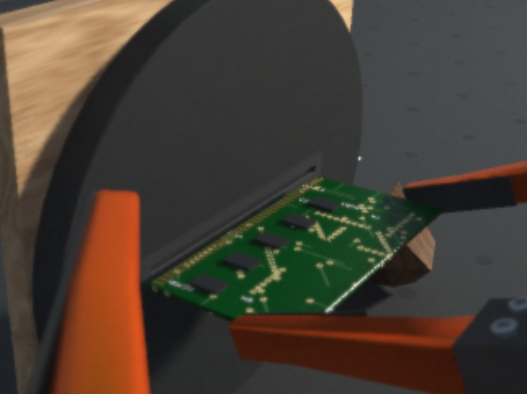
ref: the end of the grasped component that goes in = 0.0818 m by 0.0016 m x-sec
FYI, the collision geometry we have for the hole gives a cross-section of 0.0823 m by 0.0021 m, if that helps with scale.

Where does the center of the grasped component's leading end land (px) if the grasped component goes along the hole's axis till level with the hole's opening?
(224, 217)

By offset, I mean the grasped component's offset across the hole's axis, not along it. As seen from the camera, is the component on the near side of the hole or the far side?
near

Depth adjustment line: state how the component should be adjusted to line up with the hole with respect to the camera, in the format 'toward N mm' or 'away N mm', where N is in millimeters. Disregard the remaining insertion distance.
away 9.1 mm

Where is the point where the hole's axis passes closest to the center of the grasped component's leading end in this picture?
(260, 221)

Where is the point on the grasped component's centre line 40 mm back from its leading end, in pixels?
(358, 261)

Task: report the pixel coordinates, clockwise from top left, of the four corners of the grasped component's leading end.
(152, 280), (313, 177), (313, 182), (152, 285)

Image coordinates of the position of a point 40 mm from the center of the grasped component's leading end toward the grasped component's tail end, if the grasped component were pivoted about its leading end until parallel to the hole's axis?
(356, 275)

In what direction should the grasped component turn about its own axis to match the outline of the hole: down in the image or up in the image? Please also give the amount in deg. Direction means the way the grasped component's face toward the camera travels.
down, 0.3°

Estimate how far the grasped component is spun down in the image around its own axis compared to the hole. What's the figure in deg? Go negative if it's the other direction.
-0.3

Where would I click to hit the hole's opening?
(242, 213)

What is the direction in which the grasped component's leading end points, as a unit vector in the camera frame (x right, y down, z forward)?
[-0.81, -0.20, 0.54]

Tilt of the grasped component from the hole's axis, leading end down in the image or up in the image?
down

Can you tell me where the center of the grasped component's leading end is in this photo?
(242, 225)

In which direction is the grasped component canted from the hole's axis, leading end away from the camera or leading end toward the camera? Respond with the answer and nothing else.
away

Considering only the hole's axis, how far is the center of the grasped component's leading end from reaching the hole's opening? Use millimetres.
7.0 mm

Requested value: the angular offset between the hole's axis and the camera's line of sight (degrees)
58.9°
